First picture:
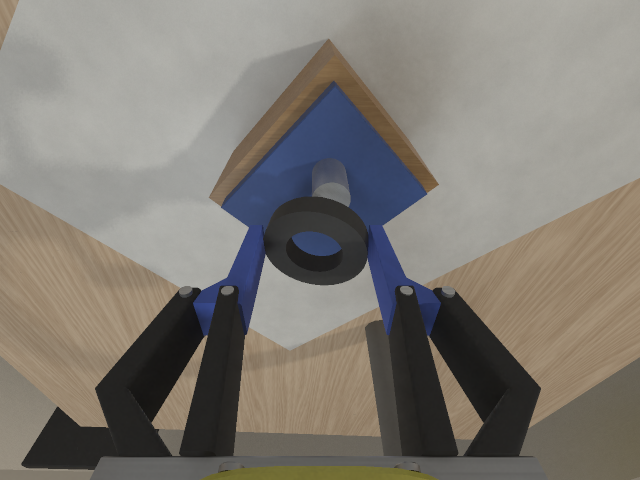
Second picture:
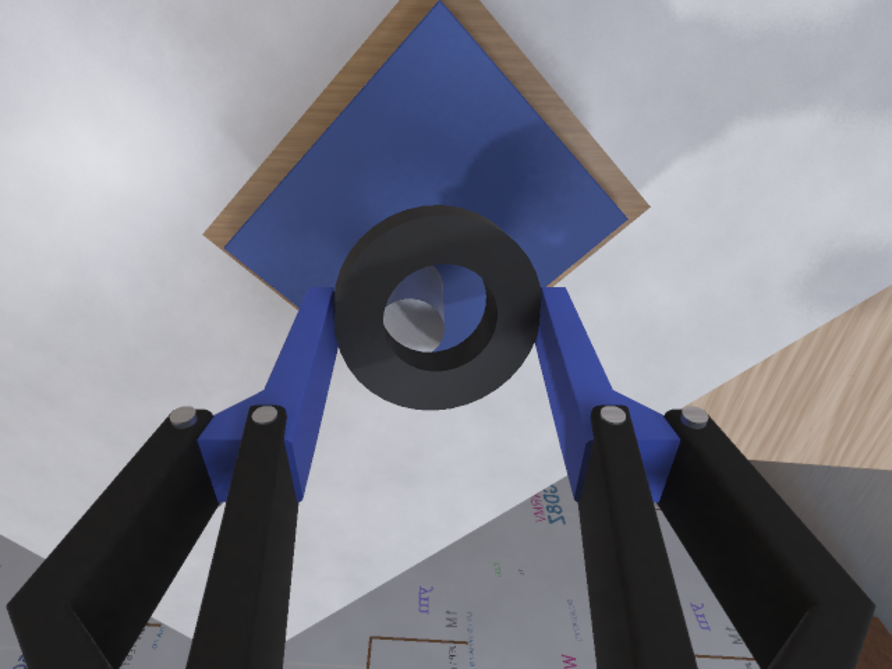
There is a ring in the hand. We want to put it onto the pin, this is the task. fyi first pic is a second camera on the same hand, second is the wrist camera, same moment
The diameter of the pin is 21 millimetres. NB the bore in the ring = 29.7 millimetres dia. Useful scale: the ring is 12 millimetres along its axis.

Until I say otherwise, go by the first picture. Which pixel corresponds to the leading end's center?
(317, 237)
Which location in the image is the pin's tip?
(331, 200)
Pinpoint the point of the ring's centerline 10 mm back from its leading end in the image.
(314, 250)
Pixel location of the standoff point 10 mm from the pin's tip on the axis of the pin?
(332, 210)
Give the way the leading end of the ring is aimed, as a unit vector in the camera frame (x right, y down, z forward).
[0.17, -0.71, 0.68]
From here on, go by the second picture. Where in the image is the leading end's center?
(433, 303)
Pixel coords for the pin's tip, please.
(410, 329)
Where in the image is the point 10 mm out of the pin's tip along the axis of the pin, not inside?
(408, 346)
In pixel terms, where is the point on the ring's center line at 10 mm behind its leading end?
(440, 317)
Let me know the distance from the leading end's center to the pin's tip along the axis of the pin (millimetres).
12.4
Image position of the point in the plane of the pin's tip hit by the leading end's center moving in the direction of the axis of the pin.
(433, 283)
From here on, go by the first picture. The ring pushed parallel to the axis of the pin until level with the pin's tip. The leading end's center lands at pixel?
(317, 223)
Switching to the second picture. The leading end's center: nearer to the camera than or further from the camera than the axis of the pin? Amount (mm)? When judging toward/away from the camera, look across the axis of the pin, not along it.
15.7 mm nearer
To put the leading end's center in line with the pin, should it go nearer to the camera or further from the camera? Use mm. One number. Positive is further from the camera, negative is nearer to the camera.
15.7
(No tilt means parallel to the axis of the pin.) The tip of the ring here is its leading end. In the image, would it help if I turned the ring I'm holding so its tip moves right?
Yes
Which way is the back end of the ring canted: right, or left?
It's canted right.
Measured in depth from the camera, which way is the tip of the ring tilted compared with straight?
Away from the camera
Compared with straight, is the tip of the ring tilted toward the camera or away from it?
The tip is tilted 6° away from the camera.
